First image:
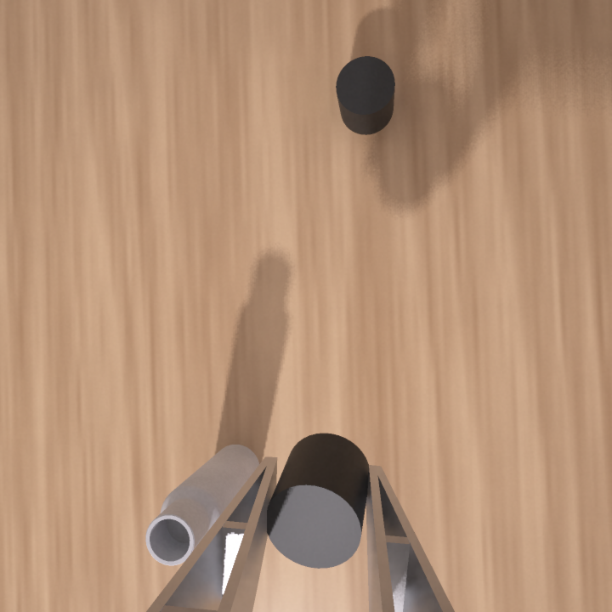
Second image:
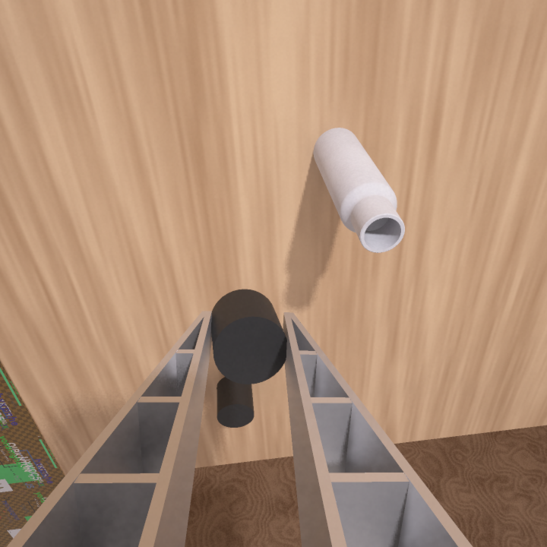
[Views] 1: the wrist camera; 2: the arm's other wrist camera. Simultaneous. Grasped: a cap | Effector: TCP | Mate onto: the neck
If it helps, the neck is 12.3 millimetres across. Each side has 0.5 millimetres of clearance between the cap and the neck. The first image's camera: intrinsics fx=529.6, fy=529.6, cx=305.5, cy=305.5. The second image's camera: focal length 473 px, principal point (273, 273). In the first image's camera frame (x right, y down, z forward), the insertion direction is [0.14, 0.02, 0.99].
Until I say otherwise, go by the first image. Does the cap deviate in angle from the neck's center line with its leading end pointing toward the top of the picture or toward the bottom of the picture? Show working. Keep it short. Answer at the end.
Leading end at (328, 469)
10 mm back along its center line: (320, 498)
If it were straight, that would be at (323, 484)
The difference has a component of 15.0 px toward the bottom of the picture
At about 5.07 px/mm, that's 15.0 / 5.07 = 3.0 mm
Its rear end leans asin(3.0 / 10) = 17° that way, so its leading end points toward the top of the picture
=> Up
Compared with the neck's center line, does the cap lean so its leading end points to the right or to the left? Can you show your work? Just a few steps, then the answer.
Leading end at (328, 469)
10 mm back along its center line: (320, 498)
If it were straight, that would be at (323, 484)
The difference has a component of 3.4 px to the left
At about 5.02 px/mm, that's 3.4 / 5.02 = 0.7 mm
Its rear end leans asin(0.7 / 10) = 4° that way, so its leading end points to the right
=> Right
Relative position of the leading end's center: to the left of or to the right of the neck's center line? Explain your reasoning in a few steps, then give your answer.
Leading end at (328, 469), neck at (169, 540)
Gap along the axis ≈ 6.6 mm
Pushed straight on, it lands at (331, 461)
Its miss has a component of 161.8 px to the right
Scale that way ≈ 4.17 px/mm
Offset = 161.8 / 4.17 = 38.8 mm
=> Right
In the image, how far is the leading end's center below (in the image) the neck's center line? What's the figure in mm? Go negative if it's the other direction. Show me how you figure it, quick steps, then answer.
Leading end at (328, 469), neck at (169, 540)
Gap along the axis ≈ 6.6 mm
Pushed straight on, it lands at (331, 461)
Its miss has a component of 87.3 px toward the top of the picture
Scale that way ≈ 4.3 px/mm
Offset = 87.3 / 4.3 = 20.3 mm
=> -20.3
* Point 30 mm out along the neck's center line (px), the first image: (104, 609)
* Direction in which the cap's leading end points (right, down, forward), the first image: [0.20, -0.28, 0.94]
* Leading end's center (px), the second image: (243, 319)
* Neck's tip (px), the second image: (382, 234)
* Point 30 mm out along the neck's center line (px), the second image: (422, 306)
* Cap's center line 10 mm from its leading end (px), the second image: (247, 335)
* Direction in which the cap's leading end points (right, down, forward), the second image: [-0.16, -0.32, 0.93]
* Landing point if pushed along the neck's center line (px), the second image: (242, 303)
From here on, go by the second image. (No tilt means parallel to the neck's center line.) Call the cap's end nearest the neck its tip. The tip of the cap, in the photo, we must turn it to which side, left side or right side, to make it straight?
right
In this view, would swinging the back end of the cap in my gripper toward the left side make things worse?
No
